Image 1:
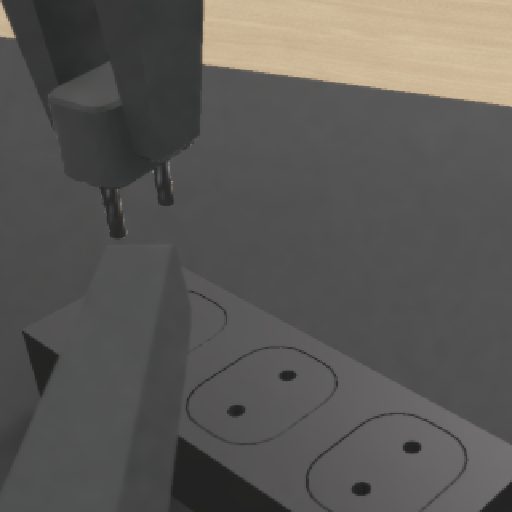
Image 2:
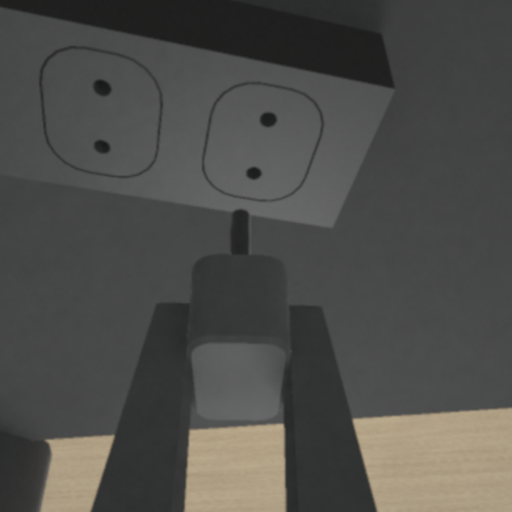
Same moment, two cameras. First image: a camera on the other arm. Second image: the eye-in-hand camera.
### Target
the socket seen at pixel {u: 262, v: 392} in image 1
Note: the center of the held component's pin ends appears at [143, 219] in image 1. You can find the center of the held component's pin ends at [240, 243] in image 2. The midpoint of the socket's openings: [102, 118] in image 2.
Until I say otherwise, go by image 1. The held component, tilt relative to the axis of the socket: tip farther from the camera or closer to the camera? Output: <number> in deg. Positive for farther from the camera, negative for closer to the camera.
-0.3
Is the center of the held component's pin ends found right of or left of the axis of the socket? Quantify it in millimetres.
left, 24.2 mm
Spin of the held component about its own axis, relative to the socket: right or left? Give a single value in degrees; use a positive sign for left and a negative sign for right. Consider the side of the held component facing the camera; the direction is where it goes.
-10.3
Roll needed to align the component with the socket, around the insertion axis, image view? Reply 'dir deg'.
cw 10.3
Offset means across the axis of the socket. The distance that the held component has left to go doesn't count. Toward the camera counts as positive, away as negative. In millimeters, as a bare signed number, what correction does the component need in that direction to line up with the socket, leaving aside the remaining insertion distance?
31.0
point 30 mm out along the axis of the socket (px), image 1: [251, 302]
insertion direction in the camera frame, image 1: [0.01, 0.81, 0.58]
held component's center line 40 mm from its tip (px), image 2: [238, 384]
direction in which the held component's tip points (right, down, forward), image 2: [0.00, -0.82, 0.57]
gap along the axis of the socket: 40.5 mm
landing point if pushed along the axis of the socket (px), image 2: [242, 139]
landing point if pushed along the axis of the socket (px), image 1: [165, 339]
